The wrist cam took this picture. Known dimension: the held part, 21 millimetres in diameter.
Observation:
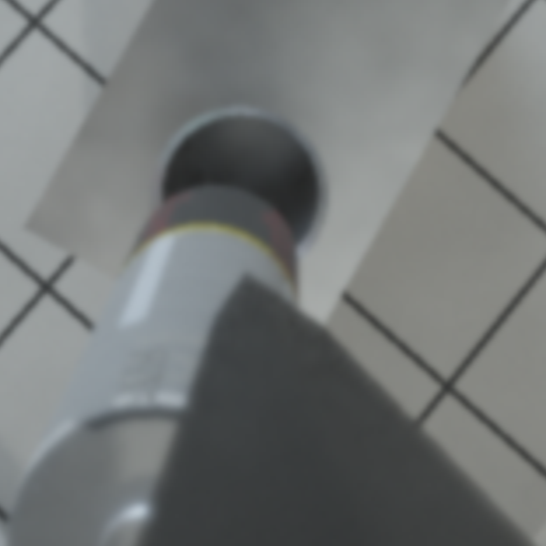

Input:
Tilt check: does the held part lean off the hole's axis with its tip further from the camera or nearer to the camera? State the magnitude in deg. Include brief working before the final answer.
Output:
If it were straight, the held part would be seen about 18° from end-on
It's seen about 17° from end-on
Its tail end leans 18 - 17 = 1° nearer to the camera, so its tip points further from the camera
So: further, 1 deg
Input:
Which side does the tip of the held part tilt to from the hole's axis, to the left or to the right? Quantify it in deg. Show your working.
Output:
Tip at (215, 268)
30 mm back along its center line: (196, 353)
If it were straight, that would be at (194, 358)
The difference has a component of 0.8 px to the right
At about 9.82 px/mm, that's 0.8 / 9.82 = 0.1 mm
Its tail end leans asin(0.1 / 30) = 0° that way
So: 0 deg
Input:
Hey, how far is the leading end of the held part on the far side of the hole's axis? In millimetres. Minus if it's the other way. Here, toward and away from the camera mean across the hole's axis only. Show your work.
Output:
Tip at (215, 268), hole at (239, 195)
Gap along the axis ≈ 20.9 mm
Pushed straight in, it lands at (226, 223)
Its miss has a component of 29.9 px further from the camera
Scale that way ≈ 7.07 px/mm
Offset = 29.9 / 7.07 = 4.2 mm
So: 4.2
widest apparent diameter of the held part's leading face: 168 px
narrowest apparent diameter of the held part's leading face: 166 px
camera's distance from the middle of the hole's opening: 18.9 cm
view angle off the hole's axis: 14 deg
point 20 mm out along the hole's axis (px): (231, 235)
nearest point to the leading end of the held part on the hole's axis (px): (230, 237)
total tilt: 1 deg
